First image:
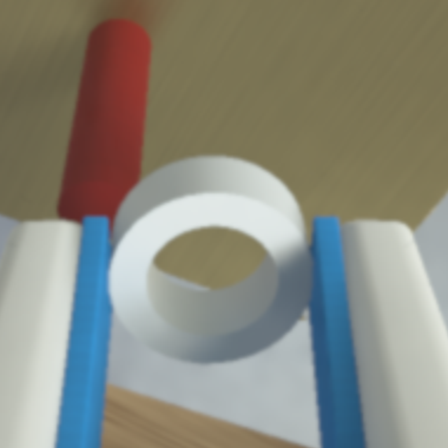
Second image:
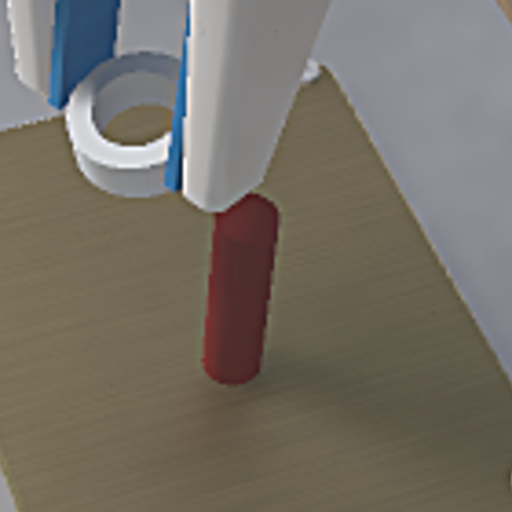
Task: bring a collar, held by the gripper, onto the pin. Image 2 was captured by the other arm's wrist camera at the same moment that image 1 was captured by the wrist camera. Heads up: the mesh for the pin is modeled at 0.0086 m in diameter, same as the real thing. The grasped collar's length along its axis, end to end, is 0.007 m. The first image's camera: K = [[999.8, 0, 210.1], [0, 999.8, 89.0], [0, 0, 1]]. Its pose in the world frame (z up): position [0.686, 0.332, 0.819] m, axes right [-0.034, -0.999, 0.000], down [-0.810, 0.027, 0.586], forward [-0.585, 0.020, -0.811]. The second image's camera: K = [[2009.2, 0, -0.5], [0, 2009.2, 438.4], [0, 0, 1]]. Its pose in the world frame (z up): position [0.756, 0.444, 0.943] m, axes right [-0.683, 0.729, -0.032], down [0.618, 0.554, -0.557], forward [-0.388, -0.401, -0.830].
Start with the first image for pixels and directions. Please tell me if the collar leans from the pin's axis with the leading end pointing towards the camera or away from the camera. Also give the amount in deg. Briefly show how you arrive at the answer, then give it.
Leading end at [208, 239]
10 mm back along its center line: [214, 305]
If it were straight, that would be at [208, 323]
The difference has a component of 16.1 px towards the camera
At about 8.14 px/mm, that's 16.1 / 8.14 = 2.0 mm
Its tail end leans asin(2.0 / 10) = 12° that way, so its leading end points away from the camera
Answer: away, 12°
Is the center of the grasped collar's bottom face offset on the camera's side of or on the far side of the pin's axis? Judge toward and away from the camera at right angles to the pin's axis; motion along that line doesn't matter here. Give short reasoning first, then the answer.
The first image: leading end at [208, 239], pin at [97, 211]
The second image: leading end at [144, 140], pin at [247, 217]
Let g be the gap along the axis, d the offset away from the first image's camera, and s the offset to the right in the first image
s ≈ 11.2 mm
In the first image it looks 1.3 mm out along the axis: 0.68 g + 0.73 d - 0.06 s = 1.3
In the second image it looks -13.9 mm across the axis (right is positive): 0.66 d - 0.75 s = -13.9
Solving: g = 11.8 mm, d = -8.3 mm
Answer: camera's side
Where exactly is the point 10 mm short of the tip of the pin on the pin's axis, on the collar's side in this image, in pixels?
[87, 281]
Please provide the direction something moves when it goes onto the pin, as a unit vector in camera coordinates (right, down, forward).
[0.00, -0.59, 0.81]
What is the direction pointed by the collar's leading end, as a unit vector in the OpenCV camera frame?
[-0.05, -0.42, 0.91]
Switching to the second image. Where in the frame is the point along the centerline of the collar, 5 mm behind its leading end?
[138, 117]
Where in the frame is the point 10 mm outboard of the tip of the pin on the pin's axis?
[252, 166]
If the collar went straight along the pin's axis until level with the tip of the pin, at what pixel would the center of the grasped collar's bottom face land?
[141, 201]
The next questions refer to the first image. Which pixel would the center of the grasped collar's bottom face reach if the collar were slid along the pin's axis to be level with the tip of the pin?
[208, 157]
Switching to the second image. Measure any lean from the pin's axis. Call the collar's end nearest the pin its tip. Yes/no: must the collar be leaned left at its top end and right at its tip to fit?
no
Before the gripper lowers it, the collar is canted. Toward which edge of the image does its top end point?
Left
